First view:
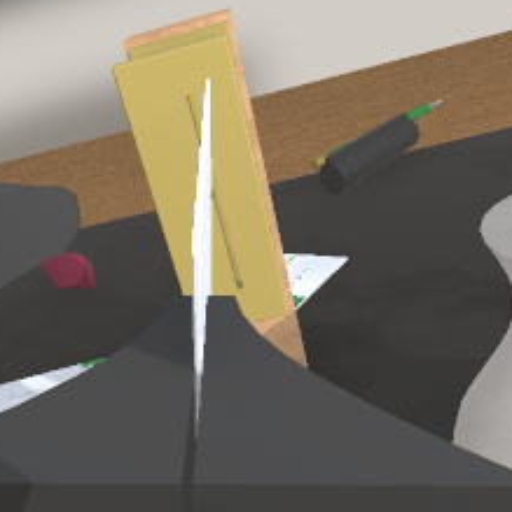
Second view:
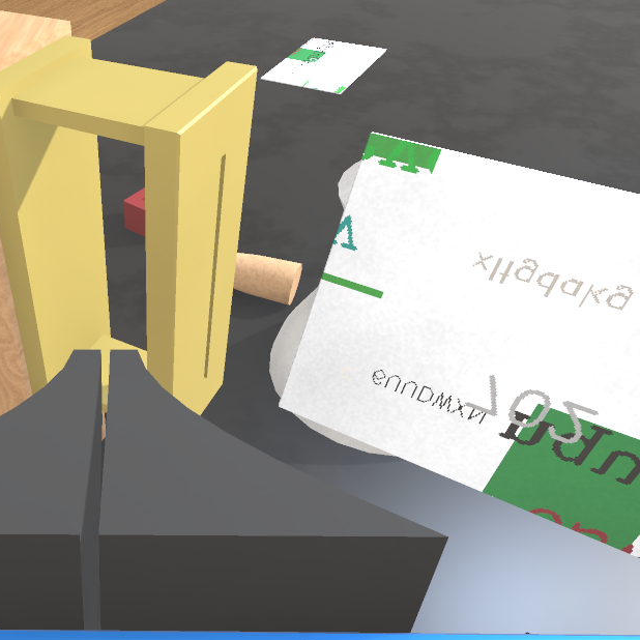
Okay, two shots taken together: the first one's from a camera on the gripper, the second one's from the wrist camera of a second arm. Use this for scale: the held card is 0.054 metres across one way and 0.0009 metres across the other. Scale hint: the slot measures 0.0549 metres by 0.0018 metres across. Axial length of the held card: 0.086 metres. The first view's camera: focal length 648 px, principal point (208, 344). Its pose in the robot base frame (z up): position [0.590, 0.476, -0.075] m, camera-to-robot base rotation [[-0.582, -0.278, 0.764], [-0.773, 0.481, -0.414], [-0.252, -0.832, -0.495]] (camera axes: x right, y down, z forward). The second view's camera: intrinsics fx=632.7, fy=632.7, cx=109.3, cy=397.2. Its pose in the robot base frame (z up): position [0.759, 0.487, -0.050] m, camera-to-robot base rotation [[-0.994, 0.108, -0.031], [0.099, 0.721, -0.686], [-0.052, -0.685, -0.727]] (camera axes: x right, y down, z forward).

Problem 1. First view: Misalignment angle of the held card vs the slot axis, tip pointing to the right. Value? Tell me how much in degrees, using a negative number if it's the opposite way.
0
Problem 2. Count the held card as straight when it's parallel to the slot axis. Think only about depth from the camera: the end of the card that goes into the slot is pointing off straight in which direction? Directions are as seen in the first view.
Toward the camera
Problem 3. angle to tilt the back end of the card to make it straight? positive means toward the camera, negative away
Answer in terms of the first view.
+2°
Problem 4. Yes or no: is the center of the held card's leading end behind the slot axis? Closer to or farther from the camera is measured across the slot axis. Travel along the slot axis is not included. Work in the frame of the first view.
no
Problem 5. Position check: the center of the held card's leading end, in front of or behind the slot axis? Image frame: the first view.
in front
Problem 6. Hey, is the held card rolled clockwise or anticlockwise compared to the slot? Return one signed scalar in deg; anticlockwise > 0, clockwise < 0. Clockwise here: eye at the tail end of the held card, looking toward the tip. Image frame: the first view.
-14
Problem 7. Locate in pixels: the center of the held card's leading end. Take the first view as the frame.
(209, 200)
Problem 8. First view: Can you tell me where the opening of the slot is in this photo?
(217, 199)
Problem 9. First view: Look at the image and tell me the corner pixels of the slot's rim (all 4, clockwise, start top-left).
(186, 97), (193, 95), (243, 286), (237, 288)
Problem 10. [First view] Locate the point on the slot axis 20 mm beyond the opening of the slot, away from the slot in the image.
(216, 226)
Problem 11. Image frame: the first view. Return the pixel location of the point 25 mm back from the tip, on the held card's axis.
(207, 245)
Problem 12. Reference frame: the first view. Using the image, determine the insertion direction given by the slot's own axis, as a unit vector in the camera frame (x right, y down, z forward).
[0.02, -0.52, 0.86]
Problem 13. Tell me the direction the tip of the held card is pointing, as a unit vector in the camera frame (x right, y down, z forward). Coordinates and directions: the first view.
[0.02, -0.55, 0.84]
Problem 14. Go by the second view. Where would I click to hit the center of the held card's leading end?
(318, 287)
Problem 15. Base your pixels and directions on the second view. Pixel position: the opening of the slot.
(213, 285)
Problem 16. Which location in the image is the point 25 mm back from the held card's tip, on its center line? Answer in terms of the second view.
(462, 335)
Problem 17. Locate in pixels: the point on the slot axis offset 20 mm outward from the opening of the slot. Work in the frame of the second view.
(308, 315)
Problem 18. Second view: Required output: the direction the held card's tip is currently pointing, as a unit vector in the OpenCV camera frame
[-0.84, -0.39, 0.37]
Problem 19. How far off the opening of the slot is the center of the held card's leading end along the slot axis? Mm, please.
20.7 mm
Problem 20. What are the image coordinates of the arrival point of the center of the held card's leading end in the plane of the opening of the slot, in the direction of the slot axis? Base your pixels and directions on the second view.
(215, 256)
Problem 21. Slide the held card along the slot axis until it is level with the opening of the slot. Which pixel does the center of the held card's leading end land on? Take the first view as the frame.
(210, 174)
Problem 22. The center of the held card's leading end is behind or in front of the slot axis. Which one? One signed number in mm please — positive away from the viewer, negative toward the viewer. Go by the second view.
-4.2
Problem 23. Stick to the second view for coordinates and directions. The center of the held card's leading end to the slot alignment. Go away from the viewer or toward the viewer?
away
